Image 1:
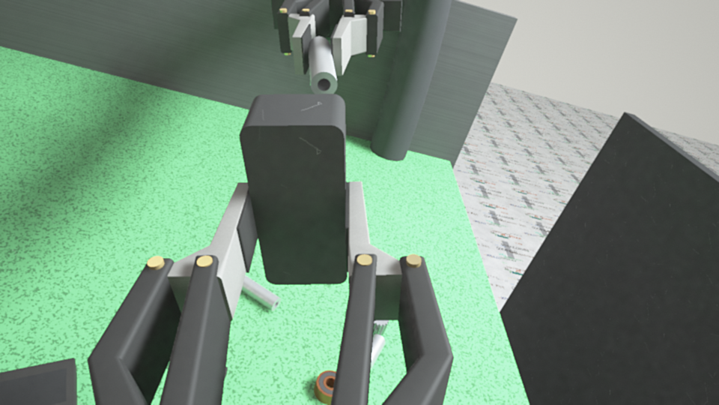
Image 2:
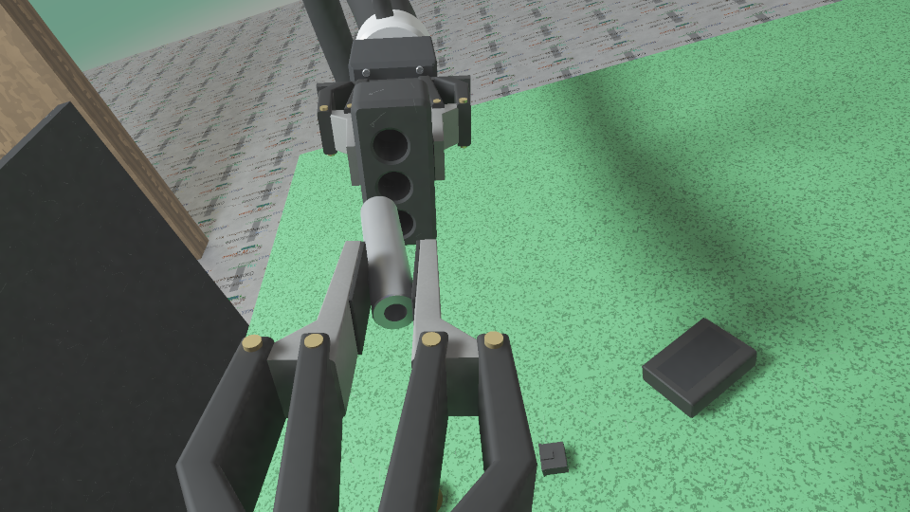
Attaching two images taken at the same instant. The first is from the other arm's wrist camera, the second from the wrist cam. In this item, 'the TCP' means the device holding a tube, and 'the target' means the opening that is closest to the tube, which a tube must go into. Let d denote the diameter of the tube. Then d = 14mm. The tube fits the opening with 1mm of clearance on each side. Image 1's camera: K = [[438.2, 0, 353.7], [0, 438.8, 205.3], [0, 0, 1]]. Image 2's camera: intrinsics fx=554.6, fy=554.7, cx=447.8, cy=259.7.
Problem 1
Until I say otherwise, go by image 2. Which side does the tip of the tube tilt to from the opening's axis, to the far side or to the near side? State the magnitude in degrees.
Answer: Far side, 1°

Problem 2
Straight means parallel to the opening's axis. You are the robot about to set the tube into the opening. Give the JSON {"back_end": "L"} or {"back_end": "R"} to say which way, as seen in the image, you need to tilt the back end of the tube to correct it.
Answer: {"back_end": "L"}

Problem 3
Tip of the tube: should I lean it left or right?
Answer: Right.

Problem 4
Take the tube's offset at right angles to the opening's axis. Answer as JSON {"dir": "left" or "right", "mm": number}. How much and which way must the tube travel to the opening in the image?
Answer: {"dir": "right", "mm": 4}

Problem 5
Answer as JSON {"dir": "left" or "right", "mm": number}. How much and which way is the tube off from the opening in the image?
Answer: {"dir": "left", "mm": 4}

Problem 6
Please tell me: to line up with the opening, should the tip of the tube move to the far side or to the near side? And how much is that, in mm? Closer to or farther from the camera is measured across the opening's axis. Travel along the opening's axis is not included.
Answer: 0 mm

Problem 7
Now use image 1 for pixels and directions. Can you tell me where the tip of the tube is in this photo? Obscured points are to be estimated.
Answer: (324, 84)

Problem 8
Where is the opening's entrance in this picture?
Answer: (306, 139)

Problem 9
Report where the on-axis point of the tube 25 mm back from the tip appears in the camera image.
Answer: (321, 67)

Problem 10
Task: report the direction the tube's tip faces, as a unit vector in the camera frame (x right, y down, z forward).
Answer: [0.11, 0.61, -0.78]

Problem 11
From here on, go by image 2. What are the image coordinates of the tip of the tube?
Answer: (379, 212)

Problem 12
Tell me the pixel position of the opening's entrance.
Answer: (390, 146)

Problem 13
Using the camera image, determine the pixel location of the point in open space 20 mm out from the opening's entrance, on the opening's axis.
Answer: (390, 166)

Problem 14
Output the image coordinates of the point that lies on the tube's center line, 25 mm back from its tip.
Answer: (385, 249)

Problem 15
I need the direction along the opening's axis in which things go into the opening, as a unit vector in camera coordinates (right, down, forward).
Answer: [-0.09, -0.59, 0.80]

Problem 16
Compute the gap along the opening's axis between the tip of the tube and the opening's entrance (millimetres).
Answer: 58 mm

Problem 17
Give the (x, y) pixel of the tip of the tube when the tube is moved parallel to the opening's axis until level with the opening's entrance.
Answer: (380, 147)

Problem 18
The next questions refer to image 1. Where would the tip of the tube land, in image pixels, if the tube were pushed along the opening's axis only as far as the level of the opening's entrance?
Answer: (317, 139)
